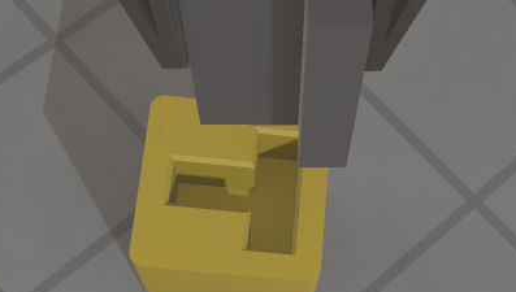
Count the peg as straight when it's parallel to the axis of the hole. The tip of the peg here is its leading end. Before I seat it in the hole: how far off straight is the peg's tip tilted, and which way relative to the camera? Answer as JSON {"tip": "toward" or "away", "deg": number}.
{"tip": "toward", "deg": 1.6}
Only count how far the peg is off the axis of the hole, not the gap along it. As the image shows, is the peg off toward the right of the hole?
Yes
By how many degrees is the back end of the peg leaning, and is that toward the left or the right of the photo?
1.8°, toward the left.
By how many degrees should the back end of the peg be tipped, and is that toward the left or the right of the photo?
1.8°, toward the right.
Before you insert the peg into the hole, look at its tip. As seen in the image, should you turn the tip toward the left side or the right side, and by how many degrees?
The left side, 1.8 degrees
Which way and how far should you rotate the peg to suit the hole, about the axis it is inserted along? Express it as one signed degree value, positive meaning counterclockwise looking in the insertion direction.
-4.9°
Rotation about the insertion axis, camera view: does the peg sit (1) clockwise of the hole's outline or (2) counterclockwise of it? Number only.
2
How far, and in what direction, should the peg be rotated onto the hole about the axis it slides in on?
4.9 degrees clockwise
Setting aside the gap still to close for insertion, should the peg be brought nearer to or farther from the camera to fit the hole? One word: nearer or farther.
nearer
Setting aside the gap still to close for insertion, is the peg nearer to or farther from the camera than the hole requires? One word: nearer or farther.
farther
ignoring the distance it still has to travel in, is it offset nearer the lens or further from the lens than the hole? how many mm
further from the lens, 5 mm
